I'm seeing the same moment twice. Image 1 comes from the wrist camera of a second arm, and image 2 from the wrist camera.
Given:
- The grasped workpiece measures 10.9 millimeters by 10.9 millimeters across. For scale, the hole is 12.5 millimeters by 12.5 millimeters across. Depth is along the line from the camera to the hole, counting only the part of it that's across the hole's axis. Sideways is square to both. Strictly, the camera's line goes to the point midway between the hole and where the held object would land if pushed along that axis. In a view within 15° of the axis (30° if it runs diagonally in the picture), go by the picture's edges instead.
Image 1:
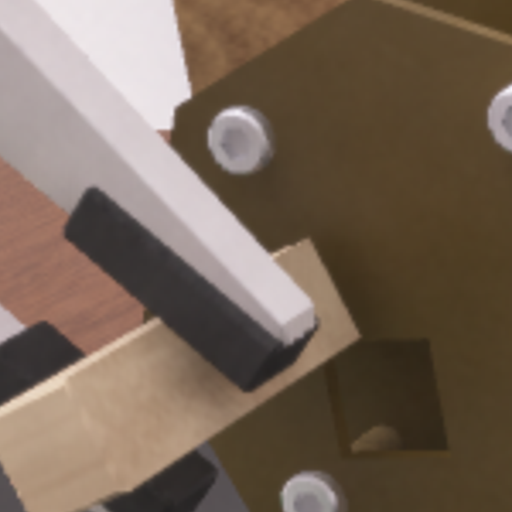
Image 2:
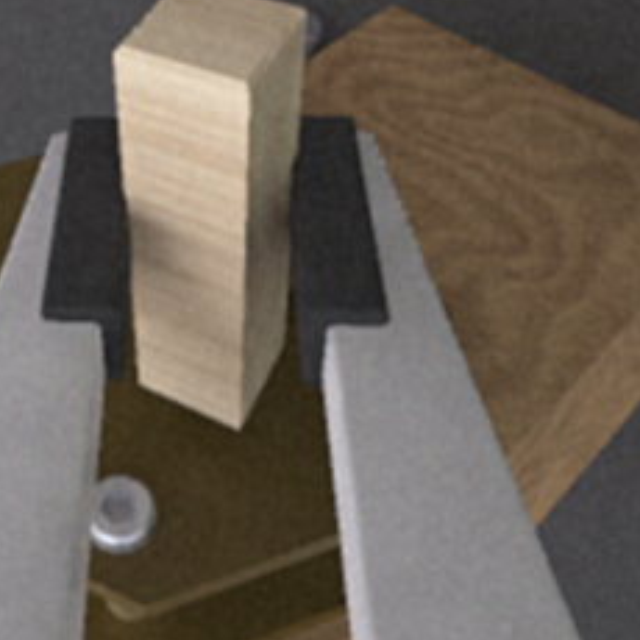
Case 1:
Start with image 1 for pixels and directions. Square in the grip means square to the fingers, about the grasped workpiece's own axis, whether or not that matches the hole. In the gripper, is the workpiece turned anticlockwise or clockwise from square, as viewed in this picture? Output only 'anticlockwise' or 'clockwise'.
clockwise
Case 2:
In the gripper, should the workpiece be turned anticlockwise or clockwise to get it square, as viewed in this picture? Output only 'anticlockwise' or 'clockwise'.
anticlockwise
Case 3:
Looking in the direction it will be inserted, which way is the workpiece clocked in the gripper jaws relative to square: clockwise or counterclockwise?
Clockwise
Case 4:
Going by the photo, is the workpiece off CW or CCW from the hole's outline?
It's off 19.5° CCW.
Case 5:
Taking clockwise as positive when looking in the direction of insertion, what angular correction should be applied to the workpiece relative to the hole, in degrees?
19.5°
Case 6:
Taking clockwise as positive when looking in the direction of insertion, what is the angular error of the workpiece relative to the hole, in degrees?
-19.5°
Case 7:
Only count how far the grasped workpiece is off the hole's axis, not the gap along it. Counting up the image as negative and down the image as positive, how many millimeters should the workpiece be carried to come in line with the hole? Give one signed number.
+12.7 mm
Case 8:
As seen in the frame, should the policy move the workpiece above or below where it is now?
Below
